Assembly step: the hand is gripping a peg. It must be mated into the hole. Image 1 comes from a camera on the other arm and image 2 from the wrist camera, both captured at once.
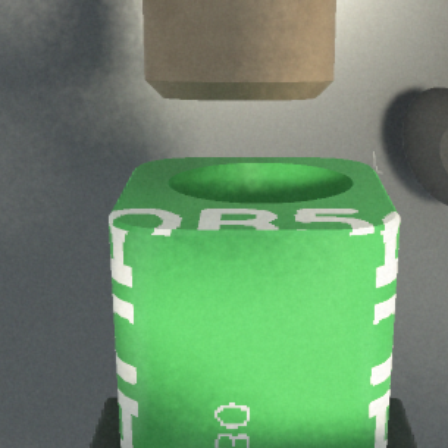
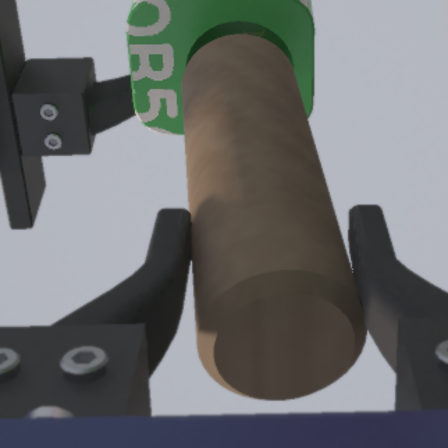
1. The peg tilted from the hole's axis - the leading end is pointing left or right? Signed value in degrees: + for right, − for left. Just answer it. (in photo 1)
0
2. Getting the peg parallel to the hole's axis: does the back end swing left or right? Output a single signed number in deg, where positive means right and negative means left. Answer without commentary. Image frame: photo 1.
0
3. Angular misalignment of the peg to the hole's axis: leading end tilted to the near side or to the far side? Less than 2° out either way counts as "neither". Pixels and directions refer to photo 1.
near side
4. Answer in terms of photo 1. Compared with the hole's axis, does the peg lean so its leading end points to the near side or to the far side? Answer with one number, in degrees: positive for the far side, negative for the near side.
-6
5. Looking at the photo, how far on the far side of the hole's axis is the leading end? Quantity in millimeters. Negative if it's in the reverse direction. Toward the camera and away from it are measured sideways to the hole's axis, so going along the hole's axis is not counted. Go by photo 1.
0
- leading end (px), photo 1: (239, 97)
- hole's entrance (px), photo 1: (260, 181)
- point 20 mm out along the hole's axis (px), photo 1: (261, 5)
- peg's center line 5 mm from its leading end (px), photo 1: (239, 52)
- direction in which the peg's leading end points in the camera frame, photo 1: [0.00, 0.96, 0.29]
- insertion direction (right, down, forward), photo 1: [0.00, 0.93, 0.38]
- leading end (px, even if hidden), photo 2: (238, 82)
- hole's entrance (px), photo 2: (240, 72)
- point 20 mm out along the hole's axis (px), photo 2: (238, 118)
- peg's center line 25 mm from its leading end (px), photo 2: (249, 147)
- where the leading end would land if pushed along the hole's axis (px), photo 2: (239, 60)
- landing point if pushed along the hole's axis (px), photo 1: (239, 181)
